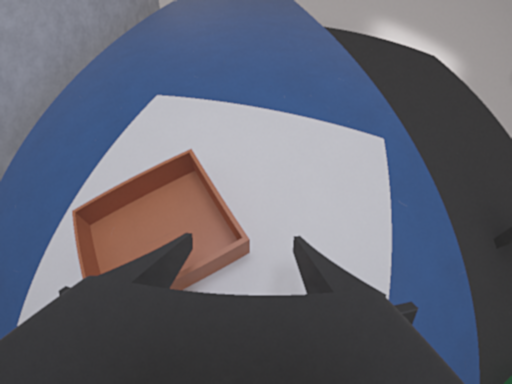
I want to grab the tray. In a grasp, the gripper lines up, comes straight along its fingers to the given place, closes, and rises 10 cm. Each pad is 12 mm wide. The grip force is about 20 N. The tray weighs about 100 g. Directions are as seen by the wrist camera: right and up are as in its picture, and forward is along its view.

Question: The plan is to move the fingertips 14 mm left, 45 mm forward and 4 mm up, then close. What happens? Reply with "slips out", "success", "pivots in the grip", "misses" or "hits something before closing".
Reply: pivots in the grip

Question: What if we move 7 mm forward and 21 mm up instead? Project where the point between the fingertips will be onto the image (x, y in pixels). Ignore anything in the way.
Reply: [242, 213]

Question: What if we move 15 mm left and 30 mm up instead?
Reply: [220, 200]

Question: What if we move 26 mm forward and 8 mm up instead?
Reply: [244, 226]
